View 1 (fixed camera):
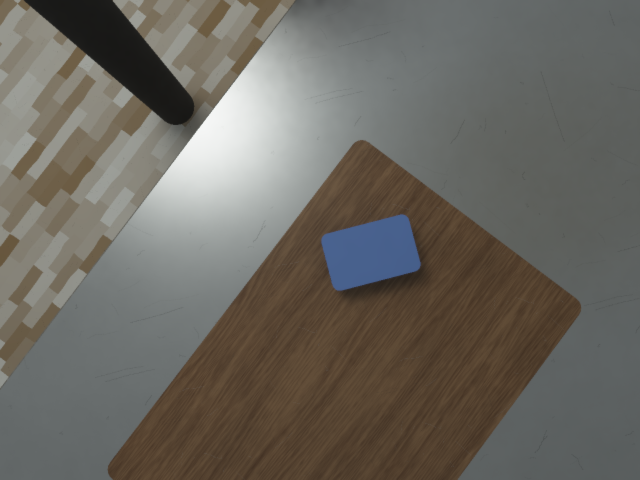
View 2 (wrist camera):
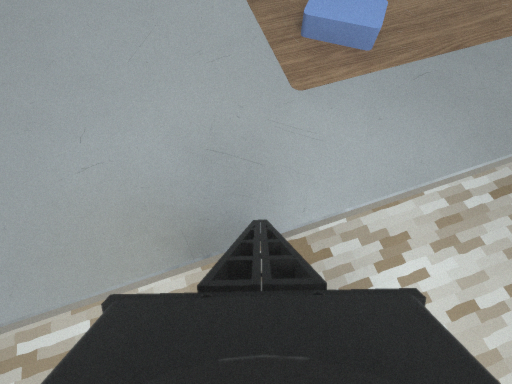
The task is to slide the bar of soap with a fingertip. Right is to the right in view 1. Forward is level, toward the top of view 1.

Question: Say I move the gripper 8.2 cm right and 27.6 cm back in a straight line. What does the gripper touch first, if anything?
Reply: Nothing
